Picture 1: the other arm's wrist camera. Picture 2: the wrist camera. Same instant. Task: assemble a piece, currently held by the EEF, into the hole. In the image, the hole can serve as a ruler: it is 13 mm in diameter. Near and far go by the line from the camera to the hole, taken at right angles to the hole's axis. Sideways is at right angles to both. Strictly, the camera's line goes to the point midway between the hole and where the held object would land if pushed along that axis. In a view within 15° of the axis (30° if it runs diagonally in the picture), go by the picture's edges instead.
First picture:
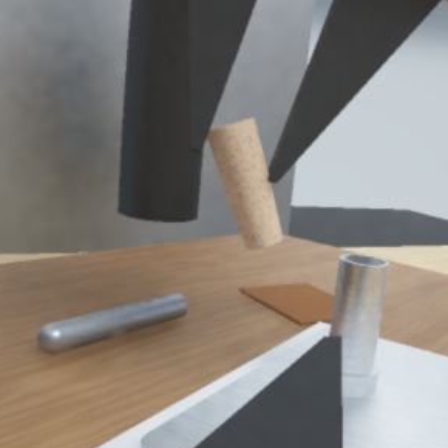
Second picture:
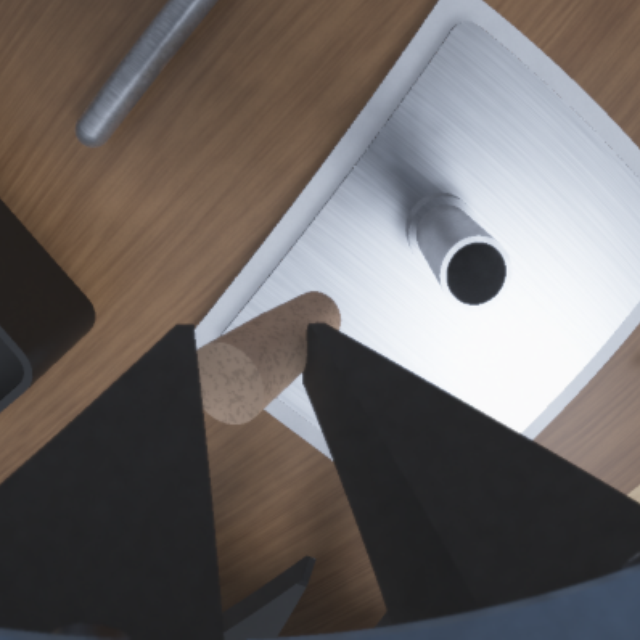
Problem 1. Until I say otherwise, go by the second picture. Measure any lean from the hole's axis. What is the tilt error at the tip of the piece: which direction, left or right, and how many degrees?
Right, 20.1°

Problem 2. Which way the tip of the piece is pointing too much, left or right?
It points too much to the right.

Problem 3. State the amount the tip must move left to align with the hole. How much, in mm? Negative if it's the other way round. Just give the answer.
-33.3

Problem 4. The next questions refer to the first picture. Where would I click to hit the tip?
(264, 243)

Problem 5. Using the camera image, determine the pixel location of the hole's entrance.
(364, 260)

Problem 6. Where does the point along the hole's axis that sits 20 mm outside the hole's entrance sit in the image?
(374, 195)

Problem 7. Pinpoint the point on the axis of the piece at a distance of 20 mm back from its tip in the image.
(244, 174)

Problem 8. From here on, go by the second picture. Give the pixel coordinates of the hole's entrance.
(476, 274)

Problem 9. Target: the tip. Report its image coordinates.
(316, 317)

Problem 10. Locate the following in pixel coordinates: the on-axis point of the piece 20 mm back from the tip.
(268, 353)

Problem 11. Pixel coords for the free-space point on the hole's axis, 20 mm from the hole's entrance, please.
(502, 308)

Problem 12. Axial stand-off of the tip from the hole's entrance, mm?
4.5 mm

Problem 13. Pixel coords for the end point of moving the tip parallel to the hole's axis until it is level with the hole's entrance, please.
(317, 309)

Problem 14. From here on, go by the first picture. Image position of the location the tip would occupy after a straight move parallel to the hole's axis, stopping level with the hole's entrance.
(263, 258)

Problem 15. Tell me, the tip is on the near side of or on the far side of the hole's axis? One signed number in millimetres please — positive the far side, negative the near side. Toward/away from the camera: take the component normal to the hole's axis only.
-15.4

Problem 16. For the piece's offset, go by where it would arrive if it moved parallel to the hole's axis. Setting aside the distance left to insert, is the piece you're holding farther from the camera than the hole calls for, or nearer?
Nearer
